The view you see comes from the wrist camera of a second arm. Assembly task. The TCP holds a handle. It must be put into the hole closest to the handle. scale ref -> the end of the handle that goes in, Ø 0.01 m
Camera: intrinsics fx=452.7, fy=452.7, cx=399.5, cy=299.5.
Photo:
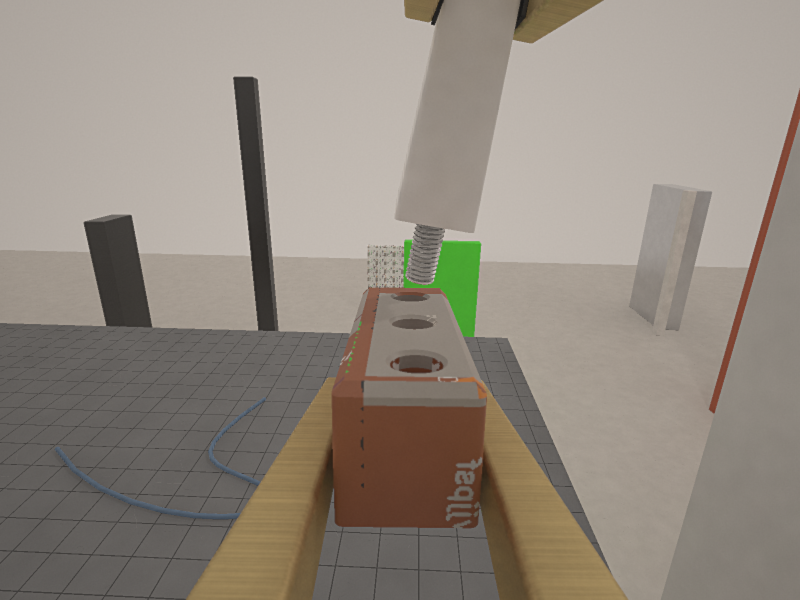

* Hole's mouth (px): x=410, y=296
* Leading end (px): x=419, y=278
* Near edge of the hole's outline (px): x=410, y=300
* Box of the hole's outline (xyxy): [393, 292, 427, 300]
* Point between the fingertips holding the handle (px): x=471, y=19
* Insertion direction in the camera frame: [-0.02, 0.97, 0.25]
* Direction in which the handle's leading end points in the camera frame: [-0.17, 0.88, 0.45]
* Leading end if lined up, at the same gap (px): x=410, y=279
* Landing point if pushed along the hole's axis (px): x=419, y=295
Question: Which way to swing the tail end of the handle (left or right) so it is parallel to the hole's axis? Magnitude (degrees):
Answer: Left, 9°
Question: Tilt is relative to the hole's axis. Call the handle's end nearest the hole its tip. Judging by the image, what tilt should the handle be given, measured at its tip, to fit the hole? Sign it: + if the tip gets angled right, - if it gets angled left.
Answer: 9°
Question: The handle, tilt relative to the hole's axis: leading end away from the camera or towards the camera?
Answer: Away
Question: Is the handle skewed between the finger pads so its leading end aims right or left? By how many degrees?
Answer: 0°
